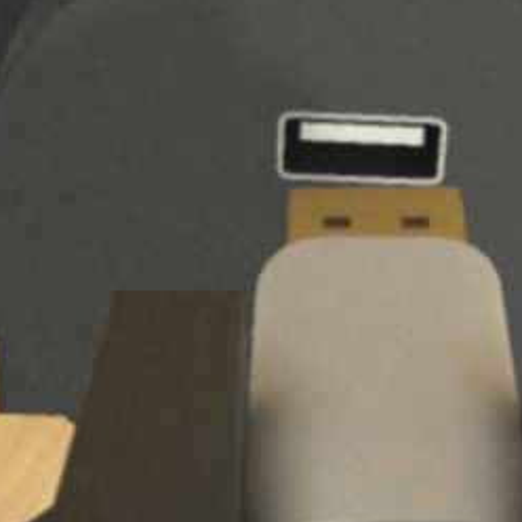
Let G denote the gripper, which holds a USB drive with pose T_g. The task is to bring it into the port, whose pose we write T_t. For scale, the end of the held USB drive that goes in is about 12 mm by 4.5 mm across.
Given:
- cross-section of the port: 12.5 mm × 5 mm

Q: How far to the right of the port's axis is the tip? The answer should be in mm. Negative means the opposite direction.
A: 1
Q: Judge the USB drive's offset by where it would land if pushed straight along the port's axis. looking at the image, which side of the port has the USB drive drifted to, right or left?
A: right
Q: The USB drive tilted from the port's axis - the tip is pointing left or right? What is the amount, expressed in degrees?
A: 0 deg
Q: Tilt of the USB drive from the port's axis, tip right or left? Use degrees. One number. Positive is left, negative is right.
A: 0
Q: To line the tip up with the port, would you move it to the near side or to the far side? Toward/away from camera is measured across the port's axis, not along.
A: Far side
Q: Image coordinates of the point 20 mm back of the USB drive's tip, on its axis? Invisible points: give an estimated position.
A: (381, 357)
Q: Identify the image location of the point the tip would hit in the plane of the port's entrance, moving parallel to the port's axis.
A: (368, 108)
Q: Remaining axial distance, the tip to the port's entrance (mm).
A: 19 mm
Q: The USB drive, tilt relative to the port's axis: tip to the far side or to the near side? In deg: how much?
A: 0 deg
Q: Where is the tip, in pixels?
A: (374, 215)
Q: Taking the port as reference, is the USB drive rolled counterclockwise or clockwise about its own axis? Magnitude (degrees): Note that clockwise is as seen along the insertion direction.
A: Counterclockwise, 3 deg
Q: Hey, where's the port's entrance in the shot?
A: (361, 148)
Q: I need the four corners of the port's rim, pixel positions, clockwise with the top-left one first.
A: (284, 115), (442, 122), (437, 180), (281, 173)
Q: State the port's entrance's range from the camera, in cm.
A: 16.3 cm
